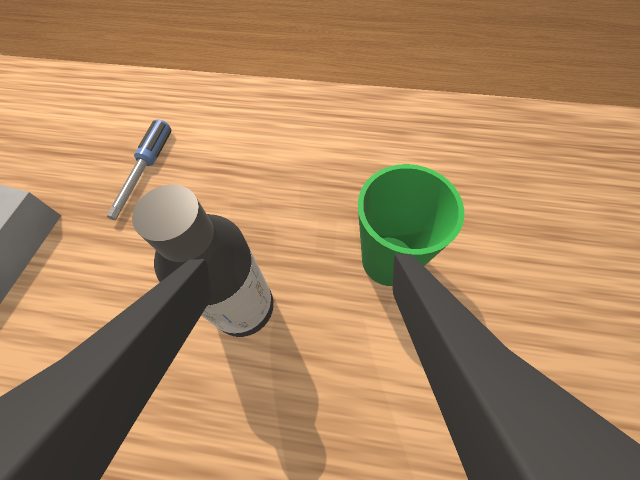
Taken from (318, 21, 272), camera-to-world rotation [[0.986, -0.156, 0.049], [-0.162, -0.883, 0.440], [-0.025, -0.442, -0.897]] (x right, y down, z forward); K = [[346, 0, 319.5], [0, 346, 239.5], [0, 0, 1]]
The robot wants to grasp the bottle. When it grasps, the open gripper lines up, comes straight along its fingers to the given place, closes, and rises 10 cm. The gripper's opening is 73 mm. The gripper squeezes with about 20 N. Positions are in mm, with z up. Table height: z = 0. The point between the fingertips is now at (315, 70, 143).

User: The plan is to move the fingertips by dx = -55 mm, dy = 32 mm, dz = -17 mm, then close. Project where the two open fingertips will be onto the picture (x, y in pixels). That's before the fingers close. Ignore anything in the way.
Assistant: (102, 246) and (256, 242)

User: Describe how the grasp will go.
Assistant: It's held firmly, and lifts cleanly.

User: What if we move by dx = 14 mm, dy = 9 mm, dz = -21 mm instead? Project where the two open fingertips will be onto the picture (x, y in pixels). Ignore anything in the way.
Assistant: (252, 271) and (409, 267)

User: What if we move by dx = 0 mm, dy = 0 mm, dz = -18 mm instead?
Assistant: (222, 292) and (386, 288)
